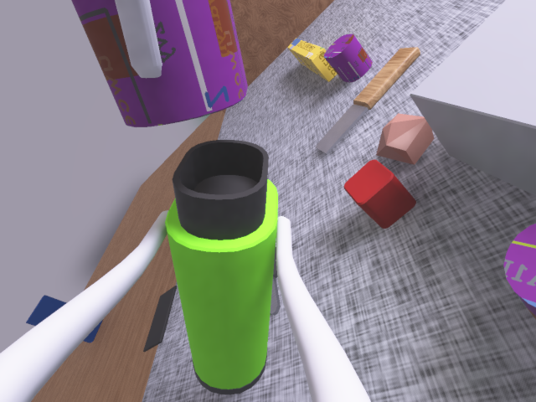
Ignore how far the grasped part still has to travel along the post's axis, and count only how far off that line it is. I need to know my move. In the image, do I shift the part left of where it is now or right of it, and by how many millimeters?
Right of it, 7.0 mm

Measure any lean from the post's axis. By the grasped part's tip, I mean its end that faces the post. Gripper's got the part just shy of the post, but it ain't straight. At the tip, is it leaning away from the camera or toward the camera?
Toward

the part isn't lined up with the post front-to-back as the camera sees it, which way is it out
back, away from the camera

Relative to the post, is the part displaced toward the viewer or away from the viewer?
Away from the viewer

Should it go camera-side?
Yes.

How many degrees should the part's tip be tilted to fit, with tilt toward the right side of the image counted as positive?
-12°
